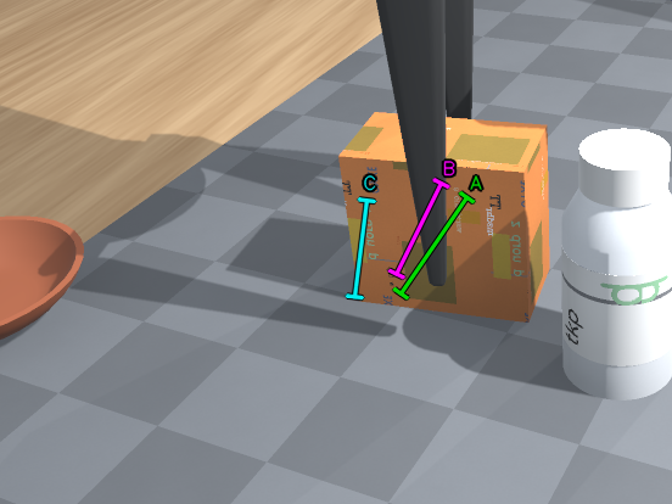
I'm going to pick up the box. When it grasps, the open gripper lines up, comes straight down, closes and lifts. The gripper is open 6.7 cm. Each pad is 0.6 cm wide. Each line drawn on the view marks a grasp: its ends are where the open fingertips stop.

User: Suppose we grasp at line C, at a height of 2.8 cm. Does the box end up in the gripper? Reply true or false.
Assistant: false
